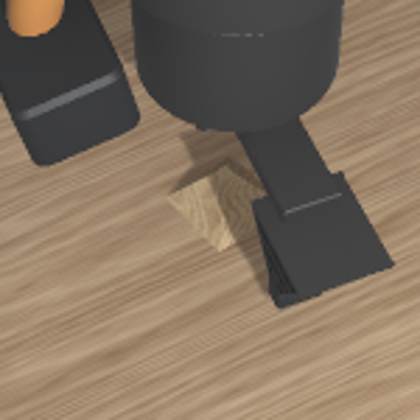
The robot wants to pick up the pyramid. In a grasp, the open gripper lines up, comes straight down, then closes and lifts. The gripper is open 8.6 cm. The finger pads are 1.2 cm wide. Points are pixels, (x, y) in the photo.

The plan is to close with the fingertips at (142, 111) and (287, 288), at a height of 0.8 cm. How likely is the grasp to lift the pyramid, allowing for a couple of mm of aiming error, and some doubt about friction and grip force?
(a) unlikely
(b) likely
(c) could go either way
c
